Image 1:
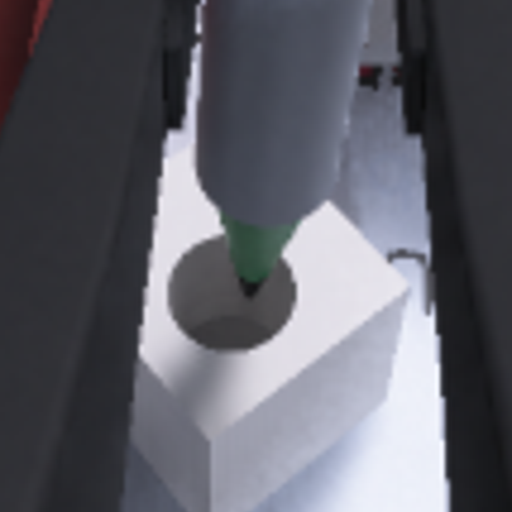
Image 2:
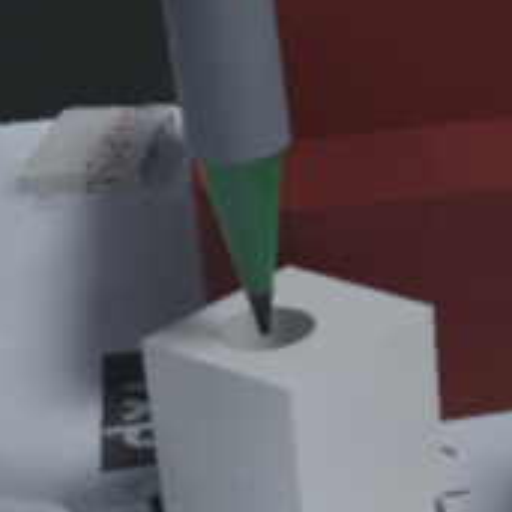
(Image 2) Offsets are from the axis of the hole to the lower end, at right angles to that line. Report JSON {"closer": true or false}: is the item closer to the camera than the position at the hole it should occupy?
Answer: {"closer": true}

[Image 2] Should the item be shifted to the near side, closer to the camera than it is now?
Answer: No

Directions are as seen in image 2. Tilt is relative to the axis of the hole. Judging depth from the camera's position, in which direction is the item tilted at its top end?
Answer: Toward the camera's position

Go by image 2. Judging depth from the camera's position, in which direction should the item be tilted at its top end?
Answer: Away from the camera's position

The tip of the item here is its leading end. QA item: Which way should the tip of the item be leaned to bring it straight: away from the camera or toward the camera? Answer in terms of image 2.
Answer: The tip should be leaned 2° toward the camera.

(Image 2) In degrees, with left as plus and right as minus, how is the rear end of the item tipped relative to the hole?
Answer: +2°

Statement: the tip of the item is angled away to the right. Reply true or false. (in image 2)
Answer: true

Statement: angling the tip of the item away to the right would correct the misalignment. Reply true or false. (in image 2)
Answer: false
